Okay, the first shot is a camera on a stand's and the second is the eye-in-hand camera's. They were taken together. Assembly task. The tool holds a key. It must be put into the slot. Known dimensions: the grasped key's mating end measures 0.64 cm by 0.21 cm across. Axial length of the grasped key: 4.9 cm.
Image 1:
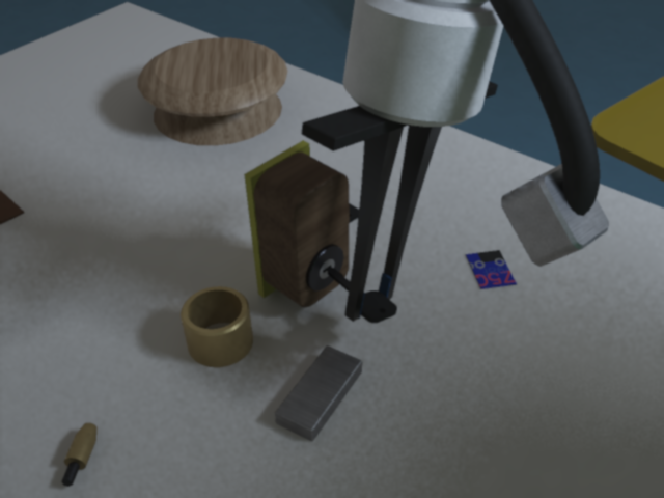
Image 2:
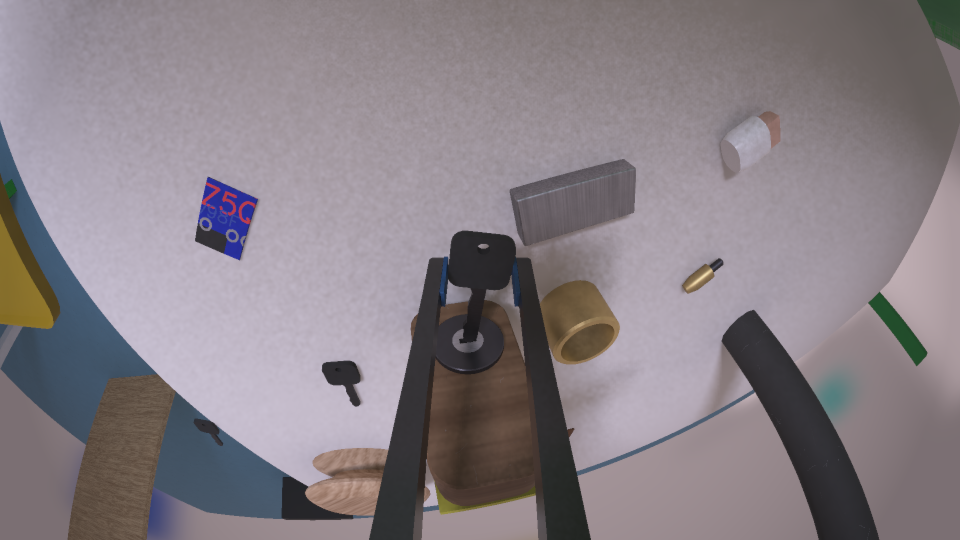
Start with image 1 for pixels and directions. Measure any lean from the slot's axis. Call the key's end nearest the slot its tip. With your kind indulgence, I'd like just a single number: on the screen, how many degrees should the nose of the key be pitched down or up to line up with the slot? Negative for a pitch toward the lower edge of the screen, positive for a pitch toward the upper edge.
-6.0°
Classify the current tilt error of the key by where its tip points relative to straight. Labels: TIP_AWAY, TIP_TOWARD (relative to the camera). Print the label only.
TIP_AWAY
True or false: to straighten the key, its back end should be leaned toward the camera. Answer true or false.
false
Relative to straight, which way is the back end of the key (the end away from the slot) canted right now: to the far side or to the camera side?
Camera side
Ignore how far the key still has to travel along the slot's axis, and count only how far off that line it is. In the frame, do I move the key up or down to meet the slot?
down
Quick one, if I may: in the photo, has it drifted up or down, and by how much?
Up, 0.7 mm
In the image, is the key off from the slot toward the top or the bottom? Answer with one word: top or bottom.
top
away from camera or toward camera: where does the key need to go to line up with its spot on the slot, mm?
away from camera, 0.8 mm
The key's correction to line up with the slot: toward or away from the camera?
Away
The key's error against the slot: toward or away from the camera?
Toward
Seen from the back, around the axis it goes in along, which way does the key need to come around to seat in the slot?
Counterclockwise
